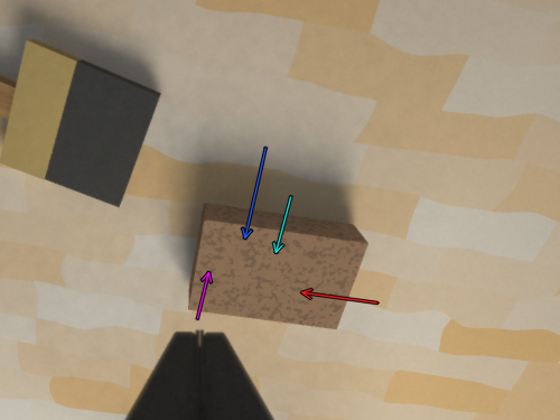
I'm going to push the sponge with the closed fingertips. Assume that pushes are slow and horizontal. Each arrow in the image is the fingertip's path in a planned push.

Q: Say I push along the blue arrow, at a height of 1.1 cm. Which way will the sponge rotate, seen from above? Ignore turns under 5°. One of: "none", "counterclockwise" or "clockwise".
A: counterclockwise
